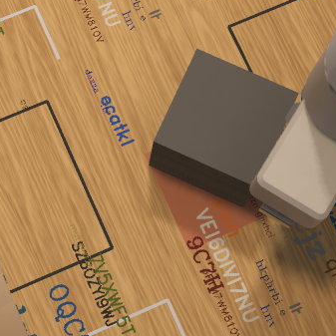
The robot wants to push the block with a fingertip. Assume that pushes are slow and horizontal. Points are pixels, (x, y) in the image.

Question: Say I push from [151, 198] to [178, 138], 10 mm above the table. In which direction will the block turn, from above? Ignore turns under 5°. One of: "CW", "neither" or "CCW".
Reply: CW
